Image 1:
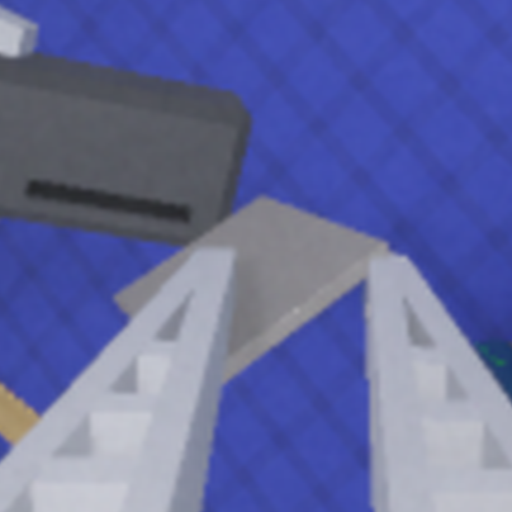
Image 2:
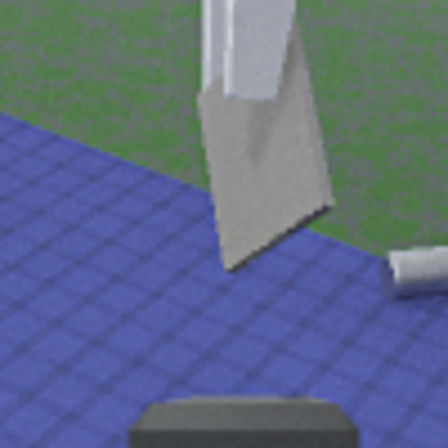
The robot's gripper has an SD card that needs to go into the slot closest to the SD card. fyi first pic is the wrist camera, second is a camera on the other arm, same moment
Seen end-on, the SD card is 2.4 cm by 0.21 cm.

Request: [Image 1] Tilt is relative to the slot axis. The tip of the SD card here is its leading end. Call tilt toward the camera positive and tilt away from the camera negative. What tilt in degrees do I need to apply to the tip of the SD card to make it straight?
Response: +2°
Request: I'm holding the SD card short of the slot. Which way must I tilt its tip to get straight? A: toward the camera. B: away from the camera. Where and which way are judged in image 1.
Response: A
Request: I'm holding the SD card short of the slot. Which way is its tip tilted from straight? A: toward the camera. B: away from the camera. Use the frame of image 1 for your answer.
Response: B
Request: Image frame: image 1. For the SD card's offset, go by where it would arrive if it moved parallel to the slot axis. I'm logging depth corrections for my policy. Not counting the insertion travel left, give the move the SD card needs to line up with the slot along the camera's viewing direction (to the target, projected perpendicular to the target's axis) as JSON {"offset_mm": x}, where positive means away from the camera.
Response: {"offset_mm": -2}
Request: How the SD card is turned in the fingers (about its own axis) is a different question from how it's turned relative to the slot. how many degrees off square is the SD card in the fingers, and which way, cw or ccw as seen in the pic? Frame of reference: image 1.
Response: 29° ccw
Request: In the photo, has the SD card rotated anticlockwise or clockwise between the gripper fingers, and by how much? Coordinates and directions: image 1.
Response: It has rotated 29° anticlockwise between the fingers.
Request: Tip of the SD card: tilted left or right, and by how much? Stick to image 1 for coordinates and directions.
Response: Left by 19°
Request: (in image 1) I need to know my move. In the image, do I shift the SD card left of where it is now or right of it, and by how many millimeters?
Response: Left of it, 10 mm
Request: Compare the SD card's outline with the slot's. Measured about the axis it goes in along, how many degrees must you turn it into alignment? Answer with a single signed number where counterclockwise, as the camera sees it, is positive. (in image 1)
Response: -39 degrees
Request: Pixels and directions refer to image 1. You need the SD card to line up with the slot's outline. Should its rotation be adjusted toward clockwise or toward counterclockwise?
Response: It should be adjusted toward clockwise.
